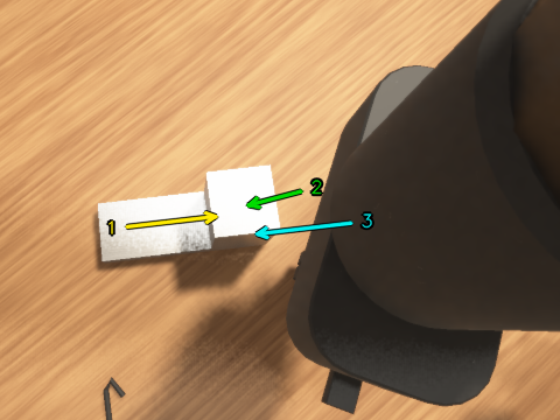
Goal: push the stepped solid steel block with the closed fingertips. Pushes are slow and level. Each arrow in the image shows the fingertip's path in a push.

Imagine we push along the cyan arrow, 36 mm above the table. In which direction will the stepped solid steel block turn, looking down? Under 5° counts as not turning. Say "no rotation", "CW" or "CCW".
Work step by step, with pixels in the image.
The push goes from (350, 223) to (257, 233).
In the image, it goes mostly left.
The center of mass is at (214, 215). Projected to the push's height, it's at (215, 208).
The push's line passes below the center of mass.
Pushing left, below the center of mass, turns it clockwise.
Answer: CW
